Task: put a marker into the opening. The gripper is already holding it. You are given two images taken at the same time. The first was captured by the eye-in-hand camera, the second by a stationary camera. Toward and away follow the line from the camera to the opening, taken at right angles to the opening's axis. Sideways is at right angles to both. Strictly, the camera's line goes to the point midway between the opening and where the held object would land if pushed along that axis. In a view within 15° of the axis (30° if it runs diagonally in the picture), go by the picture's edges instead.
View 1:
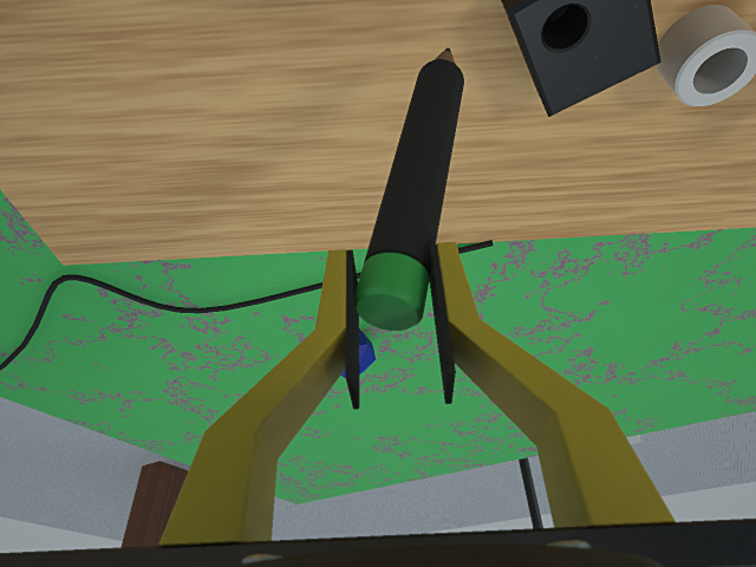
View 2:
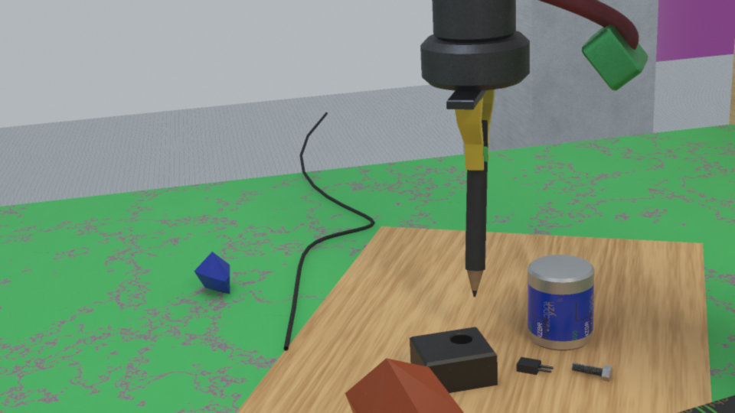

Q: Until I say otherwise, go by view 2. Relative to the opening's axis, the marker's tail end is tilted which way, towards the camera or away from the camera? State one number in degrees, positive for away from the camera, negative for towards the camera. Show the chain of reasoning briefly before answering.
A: If it were straight, the marker would be seen about 65° from end-on
It's seen about 78° from end-on
Its tail end leans 78 - 65 = 13° away from the camera, so its leading end points towards the camera
Answer: +13
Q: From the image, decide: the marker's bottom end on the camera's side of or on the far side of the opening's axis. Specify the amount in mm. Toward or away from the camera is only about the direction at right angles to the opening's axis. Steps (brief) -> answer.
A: View 2: leading end at [474, 296], opening at [461, 338]
View 1: leading end at [447, 49], opening at [565, 29]
Let g be the gap along the axis, d the offset away from view 2's camera, and s the offset to the right in view 2
s ≈ 10.3 mm
In view 2 it looks 30.4 mm out along the axis: 0.89 g + 0.46 d = 30.4
In view 1 it looks -33.1 mm across the axis (right is positive): -0.89 d + 0.46 s = -33.1
Solving: g = 12.2 mm, d = 42.5 mm
Answer: 42.5 mm to the far side
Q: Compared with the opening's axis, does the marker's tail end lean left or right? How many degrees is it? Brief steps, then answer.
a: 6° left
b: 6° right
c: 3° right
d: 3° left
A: Leading end at [474, 296]
50 mm back along its center line: [475, 230]
If it were straight, that would be at [473, 234]
The difference has a component of 3.2 px right
At about 1.38 px/mm, that's 3.2 / 1.38 = 2.3 mm
Its tail end leans asin(2.3 / 50) = 3° that way, so its leading end points left
Answer: c
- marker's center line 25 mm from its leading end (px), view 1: [438, 88]
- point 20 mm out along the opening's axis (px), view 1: [582, 56]
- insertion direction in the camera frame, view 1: [-0.03, -0.78, 0.63]
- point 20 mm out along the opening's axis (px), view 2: [460, 312]
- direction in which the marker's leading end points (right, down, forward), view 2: [-0.01, 0.99, 0.12]
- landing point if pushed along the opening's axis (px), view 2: [474, 311]
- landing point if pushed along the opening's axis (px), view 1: [443, 33]
